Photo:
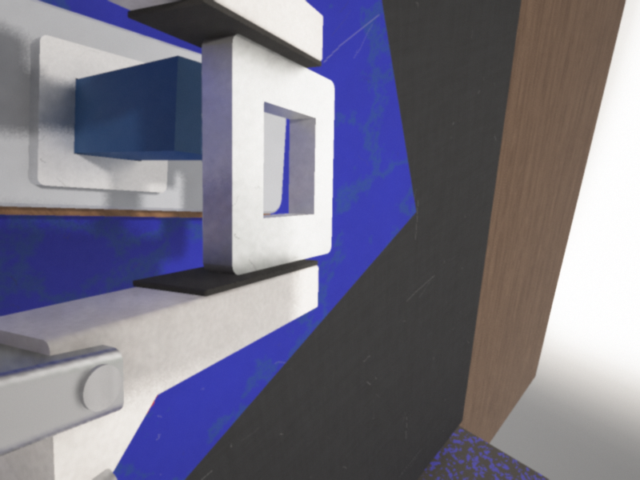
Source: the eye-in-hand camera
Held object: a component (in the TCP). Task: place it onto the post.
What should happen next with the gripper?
Tilt the component's rear end 14° towards the camera, pivoting on its leading end. Roll it 2° clockwise, as seen from its rear end. Shift the component 11.2 mm up in the image and 4.6 mm away from the camera. Then guide it straight on.

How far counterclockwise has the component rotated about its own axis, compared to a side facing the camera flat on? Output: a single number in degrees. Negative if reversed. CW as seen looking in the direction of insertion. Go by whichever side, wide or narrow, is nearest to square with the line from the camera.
-4
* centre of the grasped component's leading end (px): x=264, y=164
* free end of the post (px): x=213, y=111
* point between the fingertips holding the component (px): x=289, y=165
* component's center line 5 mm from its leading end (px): x=286, y=163
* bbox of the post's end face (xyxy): [174, 55, 248, 160]
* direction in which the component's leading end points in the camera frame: [-0.90, -0.06, 0.44]
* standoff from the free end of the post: 19.8 mm
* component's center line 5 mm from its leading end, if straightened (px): x=282, y=164
